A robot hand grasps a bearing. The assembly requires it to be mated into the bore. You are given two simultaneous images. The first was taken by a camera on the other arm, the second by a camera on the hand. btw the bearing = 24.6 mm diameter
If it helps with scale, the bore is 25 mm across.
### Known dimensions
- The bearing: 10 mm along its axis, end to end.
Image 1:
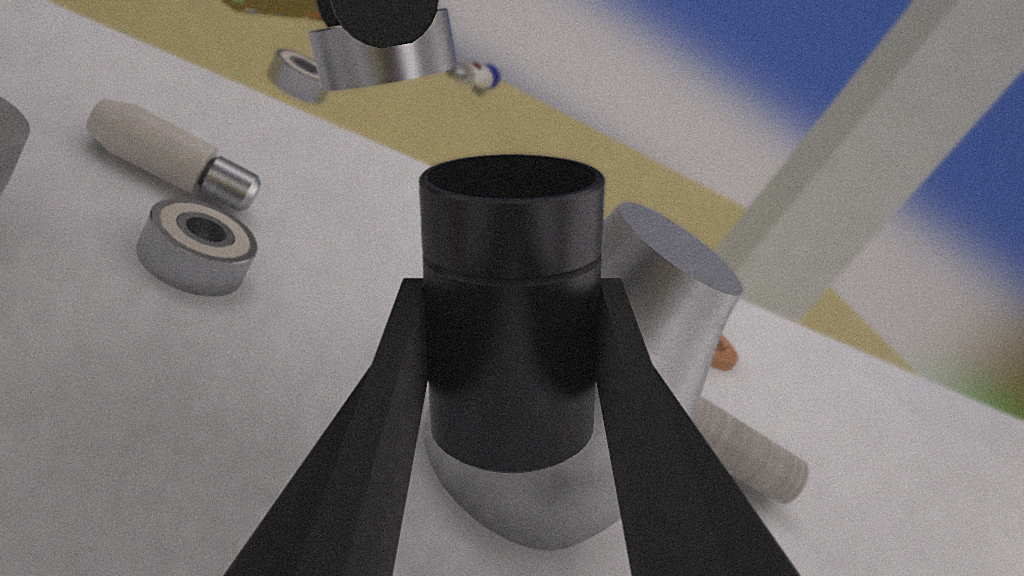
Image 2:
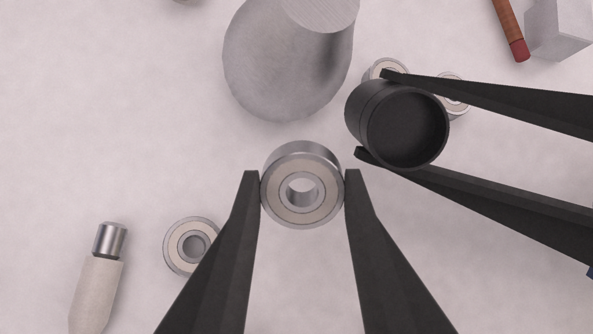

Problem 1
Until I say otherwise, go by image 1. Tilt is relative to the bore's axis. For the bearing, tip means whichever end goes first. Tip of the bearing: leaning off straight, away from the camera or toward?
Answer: Toward
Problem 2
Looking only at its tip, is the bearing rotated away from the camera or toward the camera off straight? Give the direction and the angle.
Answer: Toward the camera, 2.6°
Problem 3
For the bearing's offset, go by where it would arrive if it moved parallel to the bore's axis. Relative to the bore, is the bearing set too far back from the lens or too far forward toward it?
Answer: Too far back from the lens, 32 mm.
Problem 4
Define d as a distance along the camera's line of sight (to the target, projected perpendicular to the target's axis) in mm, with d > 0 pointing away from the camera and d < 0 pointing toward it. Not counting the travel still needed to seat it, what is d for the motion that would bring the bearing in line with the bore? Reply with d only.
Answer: -32
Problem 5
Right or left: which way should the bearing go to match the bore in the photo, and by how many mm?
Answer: Right, 19 mm
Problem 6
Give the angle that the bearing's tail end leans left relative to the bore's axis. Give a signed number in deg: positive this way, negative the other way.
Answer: 8.8
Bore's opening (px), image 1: [512, 174]
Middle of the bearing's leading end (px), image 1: [390, 77]
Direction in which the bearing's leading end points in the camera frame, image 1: [0.16, 0.92, 0.36]
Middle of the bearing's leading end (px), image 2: [302, 178]
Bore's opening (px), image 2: [408, 131]
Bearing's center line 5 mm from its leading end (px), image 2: [302, 185]
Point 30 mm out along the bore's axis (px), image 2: [444, 152]
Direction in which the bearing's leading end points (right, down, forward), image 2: [0.01, -0.39, 0.92]
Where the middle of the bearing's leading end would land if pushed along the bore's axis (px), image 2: [299, 169]
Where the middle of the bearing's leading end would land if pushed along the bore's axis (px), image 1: [393, 132]
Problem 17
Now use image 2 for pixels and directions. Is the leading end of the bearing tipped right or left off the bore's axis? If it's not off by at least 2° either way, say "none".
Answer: Right
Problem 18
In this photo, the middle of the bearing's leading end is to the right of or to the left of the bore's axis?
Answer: Left
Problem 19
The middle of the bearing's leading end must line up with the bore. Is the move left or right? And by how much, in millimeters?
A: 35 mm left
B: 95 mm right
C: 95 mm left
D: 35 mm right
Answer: D
